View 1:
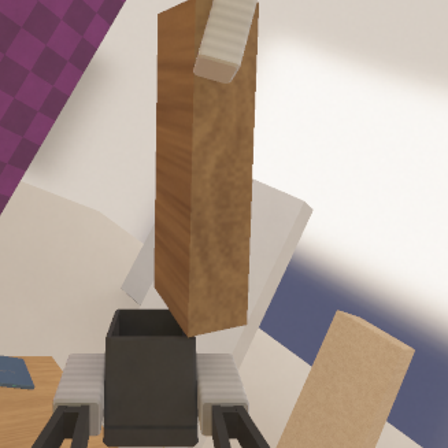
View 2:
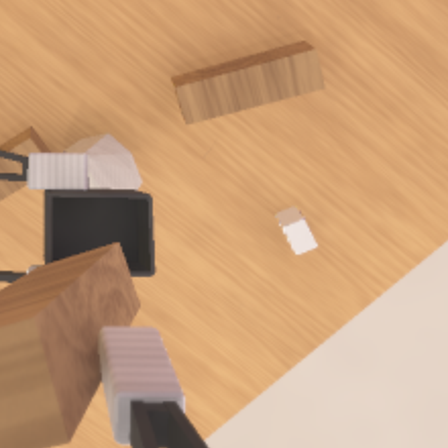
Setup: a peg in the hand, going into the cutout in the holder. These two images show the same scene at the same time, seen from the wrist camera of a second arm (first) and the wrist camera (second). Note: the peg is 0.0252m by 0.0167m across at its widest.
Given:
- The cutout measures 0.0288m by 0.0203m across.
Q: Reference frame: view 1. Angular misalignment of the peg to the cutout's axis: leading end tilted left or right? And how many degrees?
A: 2° left
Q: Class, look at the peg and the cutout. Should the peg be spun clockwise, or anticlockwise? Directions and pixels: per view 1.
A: clockwise
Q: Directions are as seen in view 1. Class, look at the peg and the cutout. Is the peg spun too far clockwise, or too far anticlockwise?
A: anticlockwise
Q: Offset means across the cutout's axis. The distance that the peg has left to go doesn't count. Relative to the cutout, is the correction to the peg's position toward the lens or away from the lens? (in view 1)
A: Away from the lens
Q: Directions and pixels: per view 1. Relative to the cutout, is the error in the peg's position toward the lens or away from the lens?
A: Toward the lens
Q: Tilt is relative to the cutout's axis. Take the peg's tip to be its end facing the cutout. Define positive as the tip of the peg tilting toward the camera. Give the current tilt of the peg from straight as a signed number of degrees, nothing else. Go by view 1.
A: -19
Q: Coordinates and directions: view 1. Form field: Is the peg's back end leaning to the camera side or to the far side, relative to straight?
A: The back end leans 19° to the camera side.
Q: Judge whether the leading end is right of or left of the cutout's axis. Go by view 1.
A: Right
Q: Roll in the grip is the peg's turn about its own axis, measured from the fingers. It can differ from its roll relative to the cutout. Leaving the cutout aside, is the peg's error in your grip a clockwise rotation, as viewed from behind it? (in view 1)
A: No
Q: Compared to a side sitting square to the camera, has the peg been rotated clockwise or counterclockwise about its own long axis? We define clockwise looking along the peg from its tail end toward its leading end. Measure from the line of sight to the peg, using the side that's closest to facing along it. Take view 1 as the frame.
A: Counterclockwise
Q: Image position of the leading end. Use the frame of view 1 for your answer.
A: x=196, y=304
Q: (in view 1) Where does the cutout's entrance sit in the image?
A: x=150, y=321
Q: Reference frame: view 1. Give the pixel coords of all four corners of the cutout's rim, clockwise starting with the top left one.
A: x=119, y=309, x=181, y=309, x=190, y=336, x=111, y=336
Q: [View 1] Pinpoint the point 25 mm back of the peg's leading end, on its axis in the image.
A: x=198, y=218
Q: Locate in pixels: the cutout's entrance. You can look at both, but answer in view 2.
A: x=100, y=233
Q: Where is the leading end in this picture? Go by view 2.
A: x=87, y=285
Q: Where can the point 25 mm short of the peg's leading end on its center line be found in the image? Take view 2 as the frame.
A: x=65, y=307
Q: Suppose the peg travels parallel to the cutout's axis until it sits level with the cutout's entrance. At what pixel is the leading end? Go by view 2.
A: x=85, y=281
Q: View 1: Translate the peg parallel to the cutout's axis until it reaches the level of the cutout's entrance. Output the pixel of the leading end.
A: x=197, y=326
